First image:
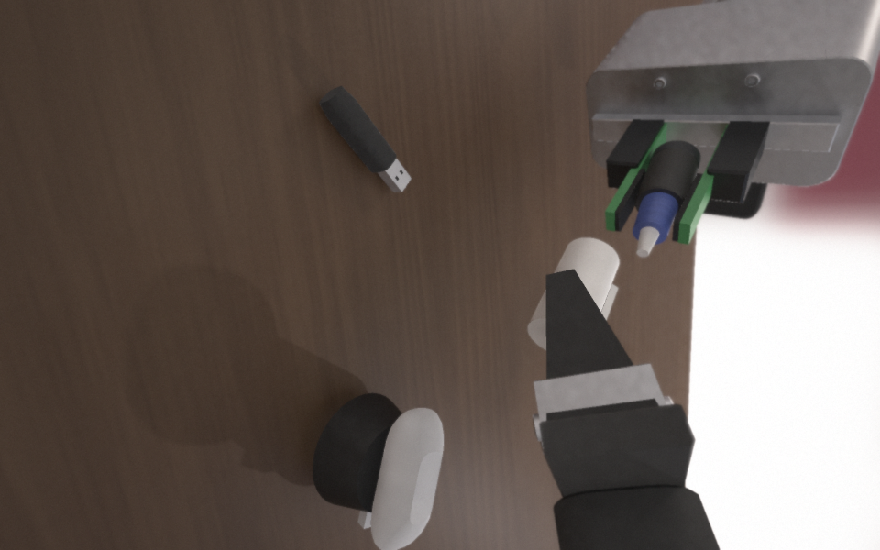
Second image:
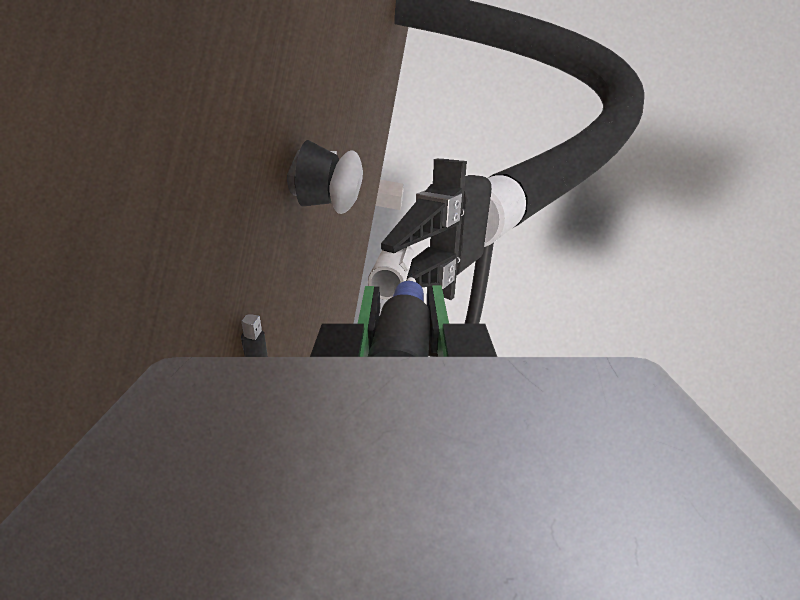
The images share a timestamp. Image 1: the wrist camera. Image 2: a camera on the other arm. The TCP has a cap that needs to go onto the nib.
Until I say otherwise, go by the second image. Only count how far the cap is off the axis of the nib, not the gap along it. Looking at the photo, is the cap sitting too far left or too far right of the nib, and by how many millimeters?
Too far left, 11.4 mm
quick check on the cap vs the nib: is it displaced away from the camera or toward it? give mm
away from the camera, 11.8 mm
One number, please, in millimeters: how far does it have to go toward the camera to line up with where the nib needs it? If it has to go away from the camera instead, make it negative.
+11.8 mm
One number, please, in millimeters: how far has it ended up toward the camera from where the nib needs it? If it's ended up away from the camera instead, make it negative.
-11.8 mm
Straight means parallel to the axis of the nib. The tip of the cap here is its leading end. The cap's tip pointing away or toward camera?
toward
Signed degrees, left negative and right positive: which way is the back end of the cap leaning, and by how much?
+2°
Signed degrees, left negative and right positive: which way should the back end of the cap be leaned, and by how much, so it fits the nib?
-2°
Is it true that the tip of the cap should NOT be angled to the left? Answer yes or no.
yes
